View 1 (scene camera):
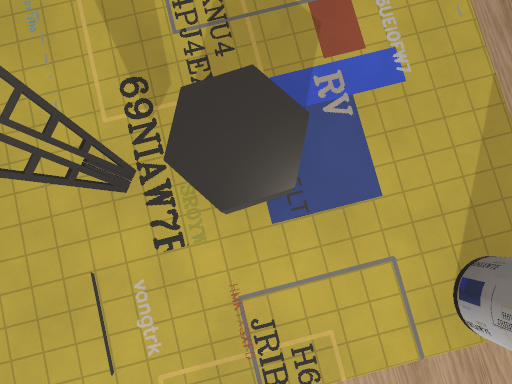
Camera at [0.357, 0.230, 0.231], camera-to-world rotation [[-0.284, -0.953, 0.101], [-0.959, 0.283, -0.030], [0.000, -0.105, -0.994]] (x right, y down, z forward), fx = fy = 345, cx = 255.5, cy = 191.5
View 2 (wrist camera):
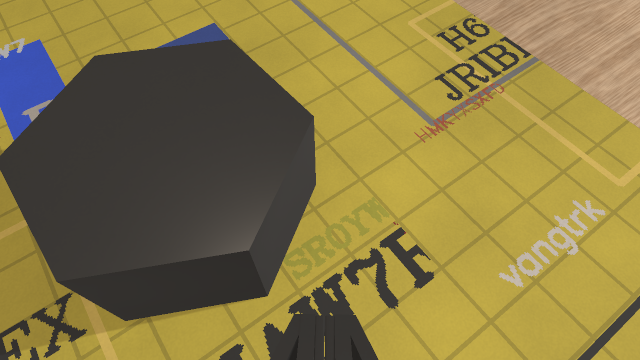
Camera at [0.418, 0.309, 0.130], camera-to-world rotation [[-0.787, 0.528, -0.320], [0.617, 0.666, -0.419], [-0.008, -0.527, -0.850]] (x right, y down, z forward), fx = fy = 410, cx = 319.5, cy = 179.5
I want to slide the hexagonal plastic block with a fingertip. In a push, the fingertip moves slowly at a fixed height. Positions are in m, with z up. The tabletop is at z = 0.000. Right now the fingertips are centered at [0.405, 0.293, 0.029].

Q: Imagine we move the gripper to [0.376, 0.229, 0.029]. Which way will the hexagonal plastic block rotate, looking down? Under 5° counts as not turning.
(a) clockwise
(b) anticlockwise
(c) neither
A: b

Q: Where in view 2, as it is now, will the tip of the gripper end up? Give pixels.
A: [272, 109]

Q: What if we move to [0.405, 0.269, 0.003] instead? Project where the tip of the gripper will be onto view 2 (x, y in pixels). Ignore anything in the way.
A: [277, 287]

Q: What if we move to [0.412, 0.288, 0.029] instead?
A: [288, 328]

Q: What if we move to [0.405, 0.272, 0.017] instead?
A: [276, 277]

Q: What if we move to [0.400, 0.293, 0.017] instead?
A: [341, 328]
